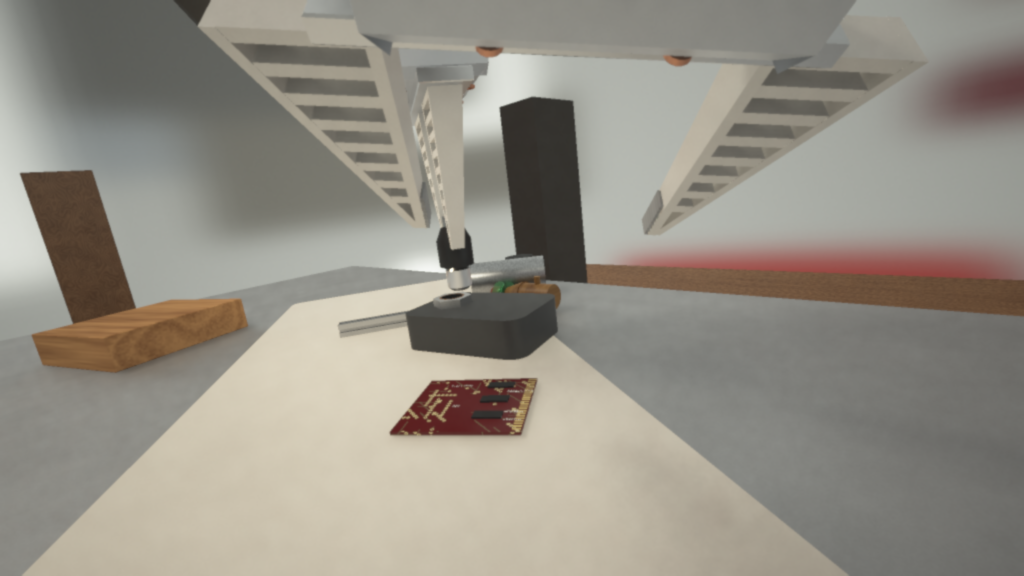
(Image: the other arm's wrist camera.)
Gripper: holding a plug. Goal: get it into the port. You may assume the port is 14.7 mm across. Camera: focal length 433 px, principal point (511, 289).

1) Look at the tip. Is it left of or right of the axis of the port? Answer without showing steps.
Right

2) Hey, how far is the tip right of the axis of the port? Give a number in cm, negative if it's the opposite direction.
0.59

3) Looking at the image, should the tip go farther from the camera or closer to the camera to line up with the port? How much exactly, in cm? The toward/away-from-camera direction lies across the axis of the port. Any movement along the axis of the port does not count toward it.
Can't tell exactly from this view: somewhere between 3.60 cm farther and 4.90 cm farther. I'd look again from closer, or from another side.

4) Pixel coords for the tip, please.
(460, 288)

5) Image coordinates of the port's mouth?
(452, 296)

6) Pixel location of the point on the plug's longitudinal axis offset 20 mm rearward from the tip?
(455, 254)

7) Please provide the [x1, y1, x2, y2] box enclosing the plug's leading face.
[452, 286, 468, 290]

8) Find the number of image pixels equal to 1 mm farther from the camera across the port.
0.3

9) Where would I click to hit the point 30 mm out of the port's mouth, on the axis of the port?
(445, 252)

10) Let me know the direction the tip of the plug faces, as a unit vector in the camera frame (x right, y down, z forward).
[0.10, 0.96, 0.26]

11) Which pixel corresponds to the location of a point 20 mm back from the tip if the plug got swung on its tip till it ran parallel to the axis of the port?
(455, 254)

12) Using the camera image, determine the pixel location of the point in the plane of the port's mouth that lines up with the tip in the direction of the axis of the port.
(463, 310)
